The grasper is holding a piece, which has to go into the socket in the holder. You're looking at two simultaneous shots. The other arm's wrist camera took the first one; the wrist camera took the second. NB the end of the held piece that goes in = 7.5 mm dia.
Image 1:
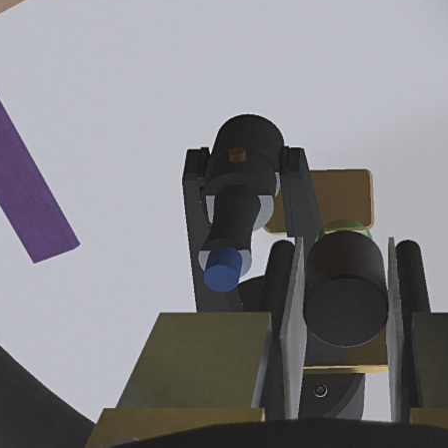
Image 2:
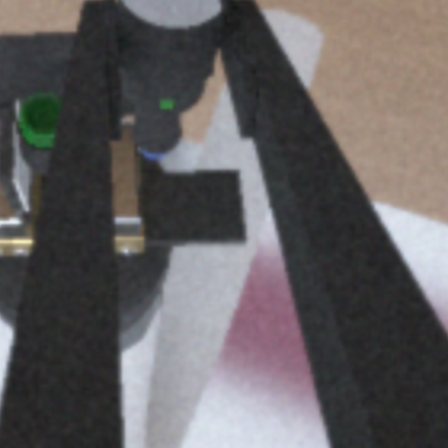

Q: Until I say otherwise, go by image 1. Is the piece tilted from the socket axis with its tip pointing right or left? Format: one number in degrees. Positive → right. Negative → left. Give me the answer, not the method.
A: 1

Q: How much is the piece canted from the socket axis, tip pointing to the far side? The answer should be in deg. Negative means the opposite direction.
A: 7

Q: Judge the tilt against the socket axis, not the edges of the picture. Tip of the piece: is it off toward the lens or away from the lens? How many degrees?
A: Away from the lens, 7°

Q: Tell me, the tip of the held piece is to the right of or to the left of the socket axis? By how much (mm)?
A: Left, 23.8 mm

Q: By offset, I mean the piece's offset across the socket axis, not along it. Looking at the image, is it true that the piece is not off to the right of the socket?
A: Yes

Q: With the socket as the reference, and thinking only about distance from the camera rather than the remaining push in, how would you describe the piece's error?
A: Further from the camera than the target

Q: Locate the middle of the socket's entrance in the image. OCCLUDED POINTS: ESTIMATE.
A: (344, 244)

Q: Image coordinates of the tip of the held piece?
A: (221, 278)

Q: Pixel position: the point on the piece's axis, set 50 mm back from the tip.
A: (246, 161)

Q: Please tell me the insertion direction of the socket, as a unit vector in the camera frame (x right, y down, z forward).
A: [0.03, 0.40, -0.92]

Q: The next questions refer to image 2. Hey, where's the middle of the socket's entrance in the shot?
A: (43, 113)

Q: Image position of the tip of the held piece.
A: (154, 144)

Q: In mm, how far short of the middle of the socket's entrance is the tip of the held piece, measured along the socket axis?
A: 3.0 mm

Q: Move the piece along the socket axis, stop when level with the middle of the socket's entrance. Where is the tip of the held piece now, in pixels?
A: (153, 149)

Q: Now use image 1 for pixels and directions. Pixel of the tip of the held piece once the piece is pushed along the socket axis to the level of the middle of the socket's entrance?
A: (218, 286)
